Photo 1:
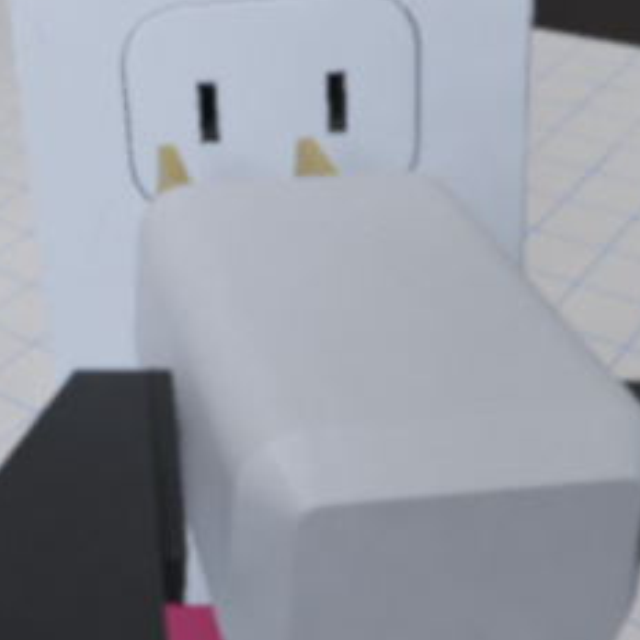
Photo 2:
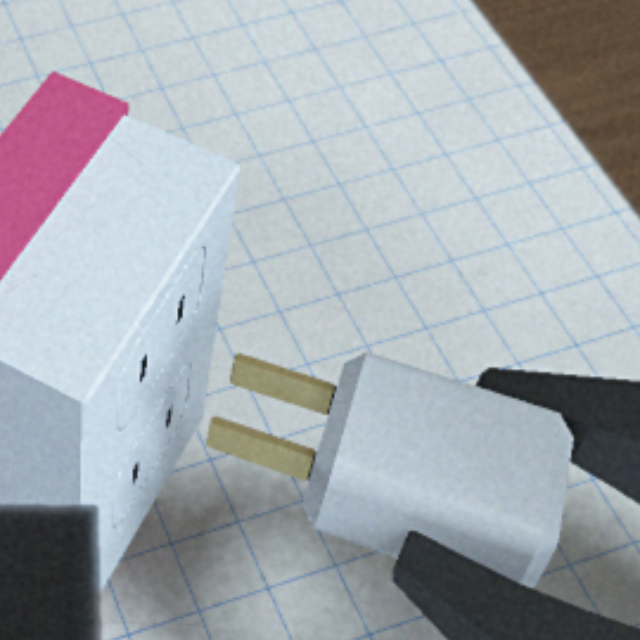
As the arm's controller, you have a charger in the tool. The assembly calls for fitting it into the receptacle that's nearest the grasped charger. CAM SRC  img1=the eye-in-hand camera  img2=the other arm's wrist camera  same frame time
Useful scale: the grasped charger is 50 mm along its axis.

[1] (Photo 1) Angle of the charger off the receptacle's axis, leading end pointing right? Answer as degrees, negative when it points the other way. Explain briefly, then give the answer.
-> Leading end at [232, 170]
50 mm back along its center line: [462, 580]
If it were straight, that would be at [321, 596]
The difference has a component of 141.6 px right
At about 18.45 px/mm, that's 141.6 / 18.45 = 7.7 mm
Its rear end leans asin(7.7 / 50) = 9° that way, so its leading end points left
Final answer: -9
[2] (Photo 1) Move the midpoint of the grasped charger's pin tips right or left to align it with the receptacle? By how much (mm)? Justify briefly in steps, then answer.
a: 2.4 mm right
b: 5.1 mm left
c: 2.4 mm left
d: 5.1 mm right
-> Leading end at [232, 170], receptacle at [272, 107]
Gap along the axis ≈ 12.8 mm
Pushed straight in, it lands at [220, 111]
Its miss has a component of 51.1 px left
Scale that way ≈ 10.11 px/mm
Offset = 51.1 / 10.11 = 5.1 mm
Final answer: d
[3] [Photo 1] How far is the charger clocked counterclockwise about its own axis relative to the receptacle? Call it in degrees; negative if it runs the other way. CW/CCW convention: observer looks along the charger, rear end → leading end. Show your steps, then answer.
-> Across its leading end, its midline runs from [155, 175] to [308, 166]
Matched to the receptacle, that would run from [156, 182] to [309, 159]
So it's rolled about 6° clockwise
Final answer: -6
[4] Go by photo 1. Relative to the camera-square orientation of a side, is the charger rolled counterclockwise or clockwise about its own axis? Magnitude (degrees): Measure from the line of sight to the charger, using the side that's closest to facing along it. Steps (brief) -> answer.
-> Across its leading end, its midline runs from [155, 175] to [308, 166]
Square to the camera, that would run from [164, 208] to [302, 133]
So it's rolled about 29° clockwise
Final answer: 29° clockwise
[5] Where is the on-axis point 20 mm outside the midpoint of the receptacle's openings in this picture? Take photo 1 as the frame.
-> [301, 206]
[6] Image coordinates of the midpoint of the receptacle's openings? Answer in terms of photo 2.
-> [162, 338]
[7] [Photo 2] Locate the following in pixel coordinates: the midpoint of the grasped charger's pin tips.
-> [220, 398]
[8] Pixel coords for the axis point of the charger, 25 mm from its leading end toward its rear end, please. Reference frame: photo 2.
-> [381, 452]
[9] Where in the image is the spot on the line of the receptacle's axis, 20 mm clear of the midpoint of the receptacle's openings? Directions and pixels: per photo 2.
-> [277, 394]
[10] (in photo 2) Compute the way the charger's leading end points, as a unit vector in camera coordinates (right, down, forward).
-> [-0.93, -0.27, 0.26]
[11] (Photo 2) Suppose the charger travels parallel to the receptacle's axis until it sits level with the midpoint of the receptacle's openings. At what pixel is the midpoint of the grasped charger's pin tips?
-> [147, 362]
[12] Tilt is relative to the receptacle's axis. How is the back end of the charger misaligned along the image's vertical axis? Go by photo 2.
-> Tilted up
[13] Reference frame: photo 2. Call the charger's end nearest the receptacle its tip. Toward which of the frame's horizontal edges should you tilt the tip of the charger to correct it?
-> Toward the top edge
